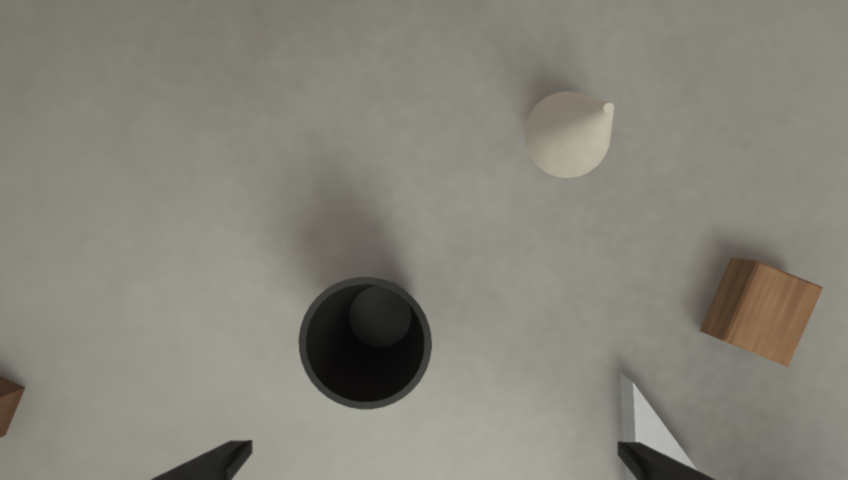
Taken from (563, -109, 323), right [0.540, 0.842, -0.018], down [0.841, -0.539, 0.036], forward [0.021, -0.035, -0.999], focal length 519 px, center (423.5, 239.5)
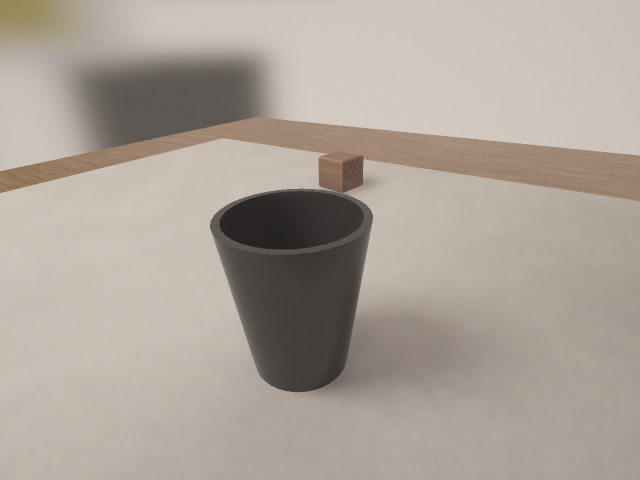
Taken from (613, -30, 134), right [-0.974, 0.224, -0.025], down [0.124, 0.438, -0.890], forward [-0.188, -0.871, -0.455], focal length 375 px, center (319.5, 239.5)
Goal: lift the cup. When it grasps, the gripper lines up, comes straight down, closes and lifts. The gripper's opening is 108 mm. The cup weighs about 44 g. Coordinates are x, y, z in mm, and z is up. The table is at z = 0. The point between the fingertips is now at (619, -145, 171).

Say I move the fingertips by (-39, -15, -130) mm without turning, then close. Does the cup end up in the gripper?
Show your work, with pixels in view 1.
Open fingertips: (274, 297) and (471, 297)
Their height above the table: 41 mm
Way in: clear.
The fingers overlap it by 34 mm from their tips.
Width at the pads: 56 mm
Once gripped, the pads press on it about 20° from head-on.
Weight: about 44 g
Center of mass: (374, 326), 17 mm horizontally from the middle of where it's gripped
The pads can hold that.
Answer: Yes.

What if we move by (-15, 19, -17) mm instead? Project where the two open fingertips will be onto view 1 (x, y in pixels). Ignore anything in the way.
(293, 354) and (623, 355)

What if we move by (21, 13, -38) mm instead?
(348, 430) and (641, 431)

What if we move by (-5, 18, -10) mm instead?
(302, 388) and (646, 389)

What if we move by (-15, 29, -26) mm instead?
(325, 332) and (640, 332)
